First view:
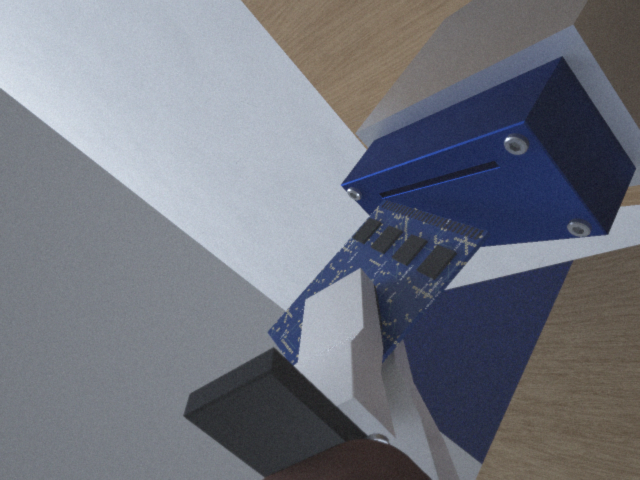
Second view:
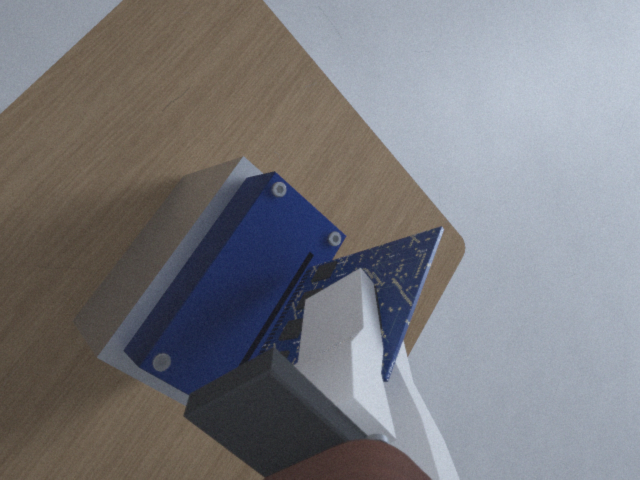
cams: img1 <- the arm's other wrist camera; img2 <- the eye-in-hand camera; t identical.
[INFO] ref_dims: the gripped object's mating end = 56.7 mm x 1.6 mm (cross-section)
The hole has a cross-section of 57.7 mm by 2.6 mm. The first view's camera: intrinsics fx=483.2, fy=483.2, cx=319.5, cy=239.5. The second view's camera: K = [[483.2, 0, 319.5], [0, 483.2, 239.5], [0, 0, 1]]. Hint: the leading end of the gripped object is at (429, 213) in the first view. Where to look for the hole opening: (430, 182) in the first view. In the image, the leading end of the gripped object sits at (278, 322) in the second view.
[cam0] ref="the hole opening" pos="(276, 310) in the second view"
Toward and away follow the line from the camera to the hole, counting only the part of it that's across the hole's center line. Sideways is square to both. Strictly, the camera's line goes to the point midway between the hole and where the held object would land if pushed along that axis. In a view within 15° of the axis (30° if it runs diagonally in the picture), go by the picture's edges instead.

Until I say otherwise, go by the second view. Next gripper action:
Tilt the gripped object's rear end 17° toward the bottom of the picture and 4° toward the viewer, pivoting on its leading end. Twist it 8° anticlockwise, as seen from its rear end. Shift the gripped object 4.3 mm toward the top of the picture and 4.8 mm away from the viewer. Then guide it straight in.
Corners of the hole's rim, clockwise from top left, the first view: (378, 194), (494, 161), (499, 167), (382, 198)
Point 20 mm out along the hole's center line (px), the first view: (402, 224)
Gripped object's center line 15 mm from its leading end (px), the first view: (400, 247)
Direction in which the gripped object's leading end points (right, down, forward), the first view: [0.66, -0.74, 0.10]
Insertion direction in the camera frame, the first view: [0.54, -0.74, 0.39]
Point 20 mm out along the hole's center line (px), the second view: (300, 317)
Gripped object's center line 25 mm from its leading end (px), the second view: (320, 313)
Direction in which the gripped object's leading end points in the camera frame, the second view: [-0.66, 0.24, 0.71]
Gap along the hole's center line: 12.9 mm
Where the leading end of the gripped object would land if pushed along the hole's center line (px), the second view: (263, 317)
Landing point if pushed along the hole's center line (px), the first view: (446, 186)
